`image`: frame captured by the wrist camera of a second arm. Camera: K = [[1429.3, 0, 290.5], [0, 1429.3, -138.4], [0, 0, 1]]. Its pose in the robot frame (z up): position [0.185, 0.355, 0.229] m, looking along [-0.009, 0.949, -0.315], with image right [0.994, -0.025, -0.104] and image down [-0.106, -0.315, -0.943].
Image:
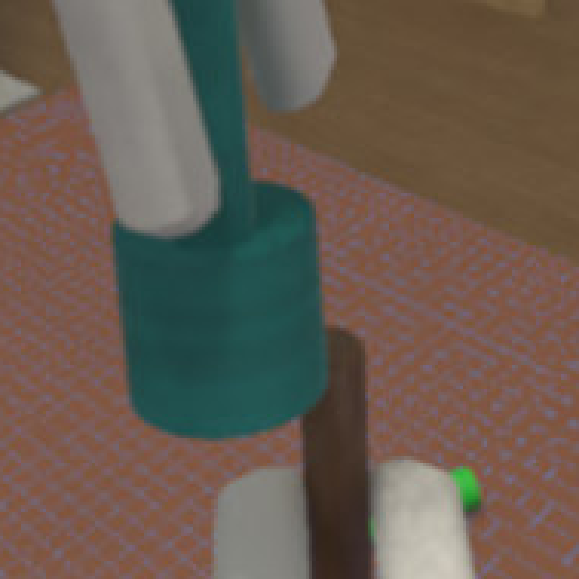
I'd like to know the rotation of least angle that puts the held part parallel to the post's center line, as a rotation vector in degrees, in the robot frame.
[9, 2, -1]

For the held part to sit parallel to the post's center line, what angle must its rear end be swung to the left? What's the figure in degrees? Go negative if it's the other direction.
-1

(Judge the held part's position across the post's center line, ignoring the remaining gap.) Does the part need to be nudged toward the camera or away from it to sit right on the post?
Away from it

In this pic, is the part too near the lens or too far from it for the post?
Too near

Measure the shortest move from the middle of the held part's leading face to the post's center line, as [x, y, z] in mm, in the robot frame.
[8.1, 8.4, -0.4]

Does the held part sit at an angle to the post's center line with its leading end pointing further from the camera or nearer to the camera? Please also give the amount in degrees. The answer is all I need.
9 deg nearer

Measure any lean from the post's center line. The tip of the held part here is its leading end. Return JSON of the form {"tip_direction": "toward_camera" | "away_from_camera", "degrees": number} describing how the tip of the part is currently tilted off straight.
{"tip_direction": "toward_camera", "degrees": 9}

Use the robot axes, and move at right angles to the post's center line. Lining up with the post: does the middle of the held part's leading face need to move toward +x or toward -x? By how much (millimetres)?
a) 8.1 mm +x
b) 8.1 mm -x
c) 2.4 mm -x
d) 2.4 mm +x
a

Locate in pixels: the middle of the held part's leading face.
(228, 385)

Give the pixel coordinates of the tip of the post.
(330, 342)

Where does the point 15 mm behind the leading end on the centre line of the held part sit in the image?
(212, 200)

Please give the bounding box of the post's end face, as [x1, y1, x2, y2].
[305, 326, 356, 358]

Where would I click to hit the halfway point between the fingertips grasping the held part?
(243, 152)

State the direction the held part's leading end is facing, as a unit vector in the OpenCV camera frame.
[0.08, 0.98, 0.17]

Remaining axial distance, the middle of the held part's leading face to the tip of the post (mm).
3.0 mm

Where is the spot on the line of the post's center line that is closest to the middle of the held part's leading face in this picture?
(329, 311)

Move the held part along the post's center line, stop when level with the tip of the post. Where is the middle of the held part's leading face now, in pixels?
(231, 417)
